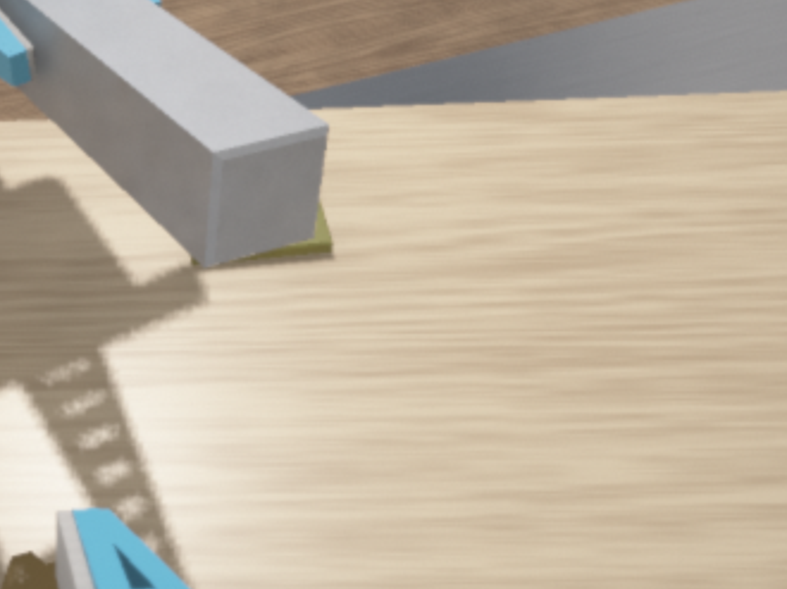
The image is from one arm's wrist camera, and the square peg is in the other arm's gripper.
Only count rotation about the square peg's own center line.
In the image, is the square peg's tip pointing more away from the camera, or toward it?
Toward

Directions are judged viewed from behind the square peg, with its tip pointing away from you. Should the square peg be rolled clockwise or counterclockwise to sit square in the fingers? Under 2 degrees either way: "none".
Clockwise
